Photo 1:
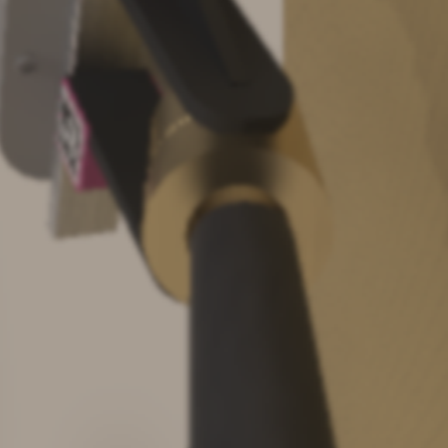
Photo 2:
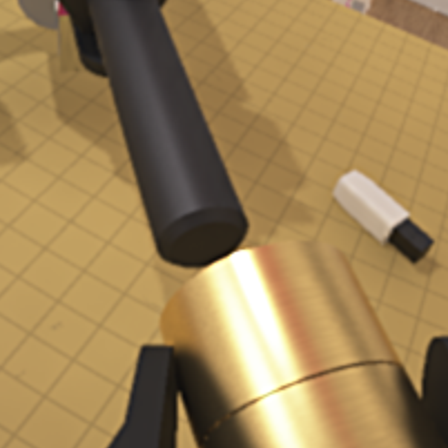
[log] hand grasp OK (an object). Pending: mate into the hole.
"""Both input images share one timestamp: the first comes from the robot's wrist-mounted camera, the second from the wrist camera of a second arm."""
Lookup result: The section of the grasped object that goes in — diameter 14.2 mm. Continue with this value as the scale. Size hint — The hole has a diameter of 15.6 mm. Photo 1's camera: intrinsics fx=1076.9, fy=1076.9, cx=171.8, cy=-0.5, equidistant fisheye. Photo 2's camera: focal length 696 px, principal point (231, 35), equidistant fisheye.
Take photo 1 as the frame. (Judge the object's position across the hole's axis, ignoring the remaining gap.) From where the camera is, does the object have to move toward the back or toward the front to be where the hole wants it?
back
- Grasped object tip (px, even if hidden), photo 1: (242, 244)
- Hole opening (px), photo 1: (238, 235)
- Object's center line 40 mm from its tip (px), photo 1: (258, 416)
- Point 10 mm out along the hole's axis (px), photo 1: (242, 267)
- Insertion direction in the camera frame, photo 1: [0.01, -0.22, 0.97]
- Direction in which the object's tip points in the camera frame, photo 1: [0.02, -0.23, 0.97]
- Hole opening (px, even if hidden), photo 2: (257, 303)
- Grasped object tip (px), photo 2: (206, 246)
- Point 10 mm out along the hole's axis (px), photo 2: (234, 248)
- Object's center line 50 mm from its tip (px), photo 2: (135, 43)
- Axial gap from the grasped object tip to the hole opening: 11 mm
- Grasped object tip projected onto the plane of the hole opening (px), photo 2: (229, 308)
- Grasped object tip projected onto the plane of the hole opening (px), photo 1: (238, 210)

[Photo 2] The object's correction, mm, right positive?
4 mm
